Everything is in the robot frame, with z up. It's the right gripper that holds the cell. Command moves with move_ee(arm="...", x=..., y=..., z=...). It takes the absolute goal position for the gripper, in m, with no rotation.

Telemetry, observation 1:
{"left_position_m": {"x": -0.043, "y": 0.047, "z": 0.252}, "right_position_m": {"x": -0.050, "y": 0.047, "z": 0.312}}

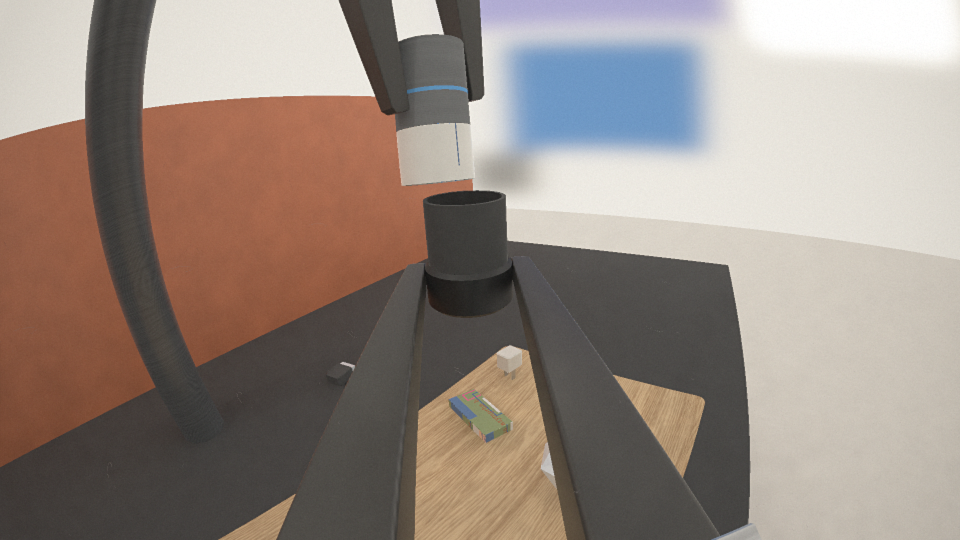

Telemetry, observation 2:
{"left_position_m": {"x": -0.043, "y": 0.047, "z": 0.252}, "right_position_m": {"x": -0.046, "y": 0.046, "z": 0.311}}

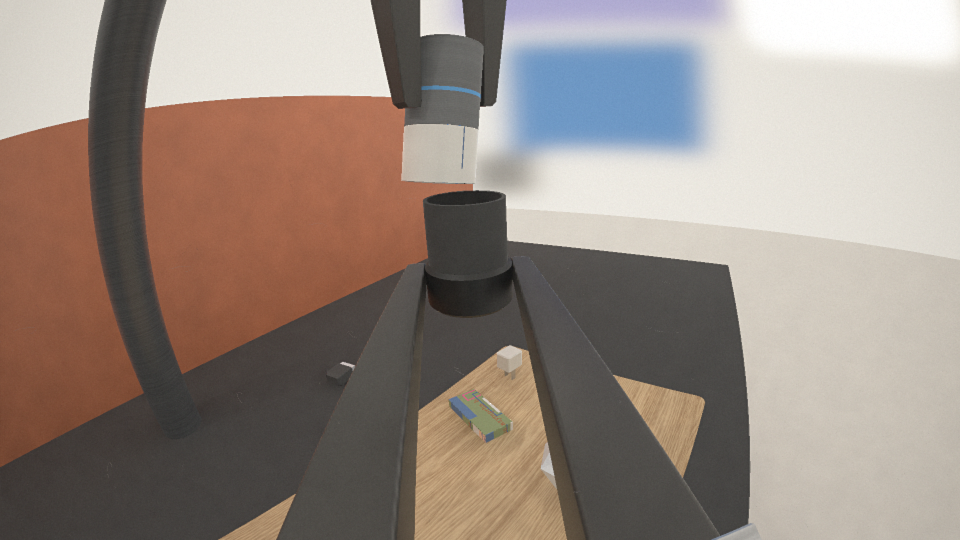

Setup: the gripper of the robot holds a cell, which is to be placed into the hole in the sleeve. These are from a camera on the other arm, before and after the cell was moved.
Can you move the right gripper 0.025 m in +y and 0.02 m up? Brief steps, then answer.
Now at {"x": -0.046, "y": 0.046, "z": 0.311}
Move by {"x": 0.000, "y": 0.025, "z": 0.020}
x: -0.046 + 0.000 = -0.046
y: 0.046 + 0.025 = 0.071
z: 0.311 + 0.020 = 0.331
Final answer: move_ee(arm="right", x=-0.046, y=0.071, z=0.331)
